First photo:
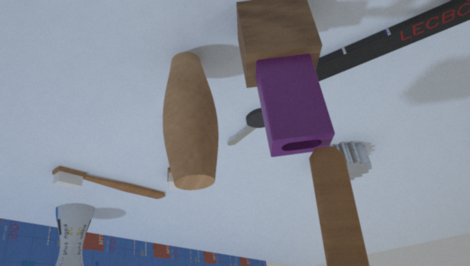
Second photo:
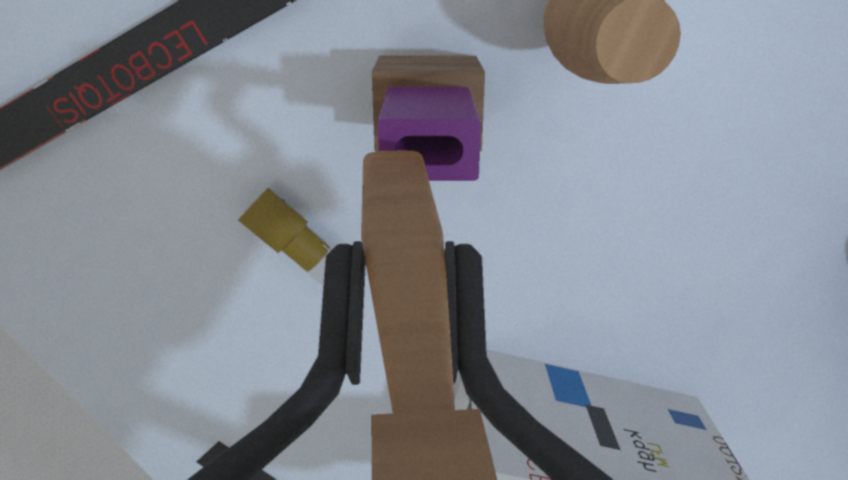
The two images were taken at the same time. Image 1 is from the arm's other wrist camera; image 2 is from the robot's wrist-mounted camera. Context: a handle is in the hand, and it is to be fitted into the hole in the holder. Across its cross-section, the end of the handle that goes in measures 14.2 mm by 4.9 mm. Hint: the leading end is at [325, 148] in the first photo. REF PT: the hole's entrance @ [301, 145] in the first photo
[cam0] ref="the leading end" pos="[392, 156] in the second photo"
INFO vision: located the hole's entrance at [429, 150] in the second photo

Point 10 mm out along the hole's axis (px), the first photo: [307, 167]
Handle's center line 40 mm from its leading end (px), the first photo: [345, 250]
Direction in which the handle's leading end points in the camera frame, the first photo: [-0.04, -0.87, 0.49]
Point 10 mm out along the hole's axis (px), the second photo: [429, 162]
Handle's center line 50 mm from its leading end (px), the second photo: [403, 243]
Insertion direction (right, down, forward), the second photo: [0.00, -0.41, 0.91]
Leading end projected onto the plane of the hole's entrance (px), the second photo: [393, 153]
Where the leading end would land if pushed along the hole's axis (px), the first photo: [323, 141]
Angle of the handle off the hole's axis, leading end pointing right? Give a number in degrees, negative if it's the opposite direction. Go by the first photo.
4.5
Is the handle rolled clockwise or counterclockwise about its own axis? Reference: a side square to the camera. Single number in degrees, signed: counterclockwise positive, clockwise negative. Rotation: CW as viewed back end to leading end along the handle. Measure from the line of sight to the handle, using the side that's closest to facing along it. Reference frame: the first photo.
-15.5
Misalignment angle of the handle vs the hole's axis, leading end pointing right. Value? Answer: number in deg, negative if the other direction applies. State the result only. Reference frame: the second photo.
-4.7
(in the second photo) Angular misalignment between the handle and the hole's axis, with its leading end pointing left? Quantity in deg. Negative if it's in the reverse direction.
4.7
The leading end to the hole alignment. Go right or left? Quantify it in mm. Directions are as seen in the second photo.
Right, 9 mm
